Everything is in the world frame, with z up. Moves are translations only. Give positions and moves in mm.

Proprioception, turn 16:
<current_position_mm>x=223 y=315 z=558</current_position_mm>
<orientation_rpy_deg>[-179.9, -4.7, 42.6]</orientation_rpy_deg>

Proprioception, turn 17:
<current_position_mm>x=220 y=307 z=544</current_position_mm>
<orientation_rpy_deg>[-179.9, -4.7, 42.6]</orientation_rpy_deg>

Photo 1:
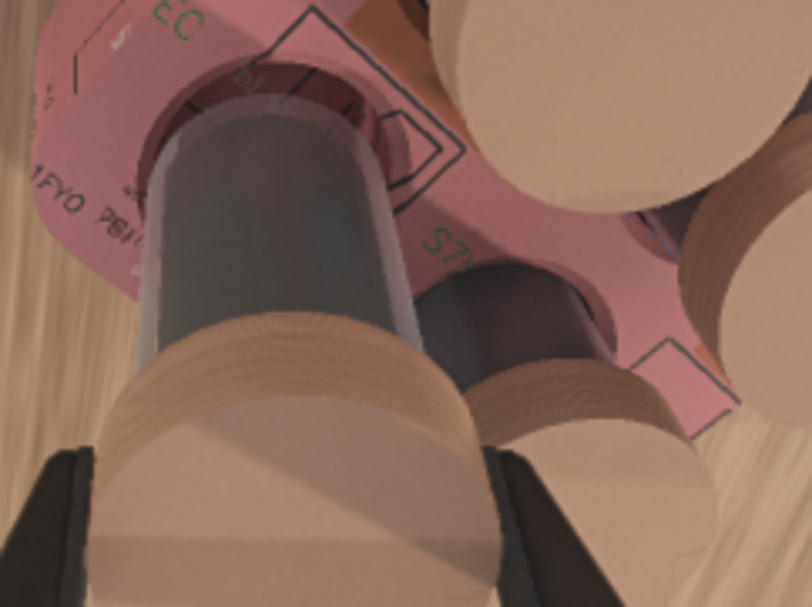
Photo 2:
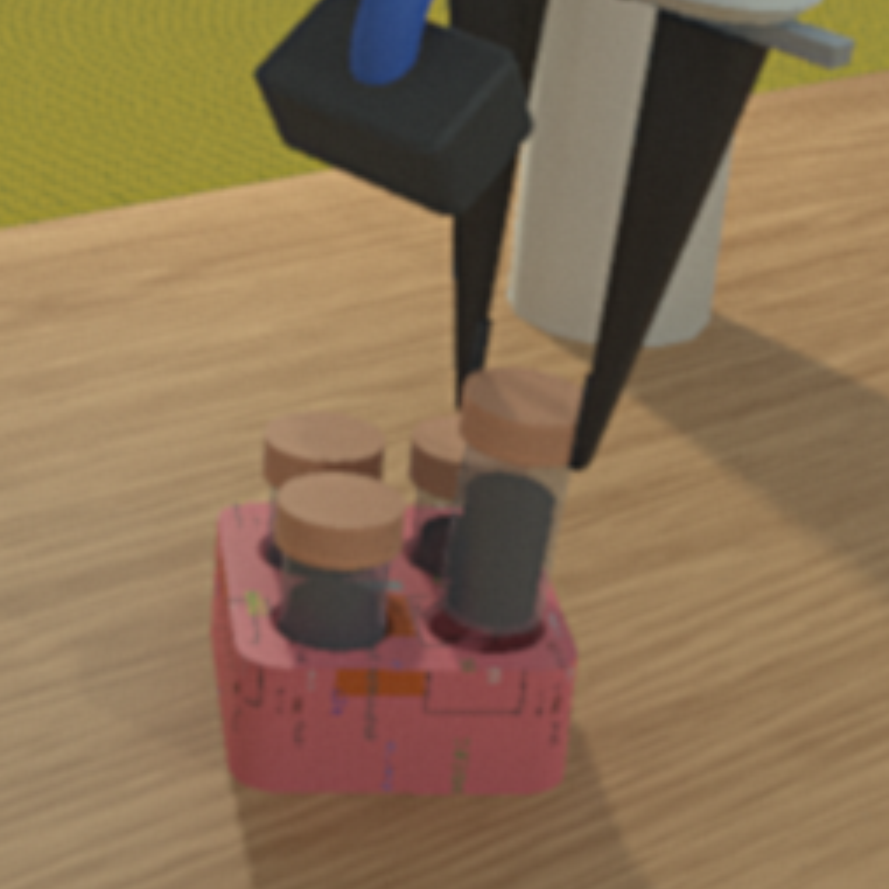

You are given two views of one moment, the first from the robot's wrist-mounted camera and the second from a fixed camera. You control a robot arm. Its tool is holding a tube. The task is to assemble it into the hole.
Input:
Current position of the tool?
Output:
x=220 y=307 z=544

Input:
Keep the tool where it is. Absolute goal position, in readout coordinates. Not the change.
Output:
x=220 y=307 z=544
